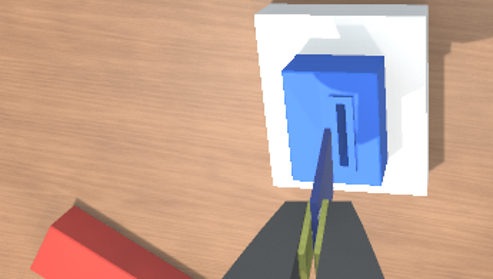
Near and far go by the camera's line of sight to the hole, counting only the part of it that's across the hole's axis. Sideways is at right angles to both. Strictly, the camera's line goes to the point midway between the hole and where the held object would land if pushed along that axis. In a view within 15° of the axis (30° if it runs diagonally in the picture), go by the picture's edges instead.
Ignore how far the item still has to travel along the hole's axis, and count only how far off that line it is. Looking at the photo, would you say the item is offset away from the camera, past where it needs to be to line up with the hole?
No
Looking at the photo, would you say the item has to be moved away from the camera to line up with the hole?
Yes
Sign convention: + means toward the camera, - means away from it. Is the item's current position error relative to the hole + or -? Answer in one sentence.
The error is +.
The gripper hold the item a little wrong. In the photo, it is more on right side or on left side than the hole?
Left side
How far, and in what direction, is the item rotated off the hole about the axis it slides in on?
2.2 degrees clockwise
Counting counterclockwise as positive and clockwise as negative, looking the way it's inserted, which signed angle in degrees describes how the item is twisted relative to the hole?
-2.2°
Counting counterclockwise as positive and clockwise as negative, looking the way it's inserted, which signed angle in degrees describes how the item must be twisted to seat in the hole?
2.2°
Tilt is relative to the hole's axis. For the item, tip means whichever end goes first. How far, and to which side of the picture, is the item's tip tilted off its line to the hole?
9.6° to the left
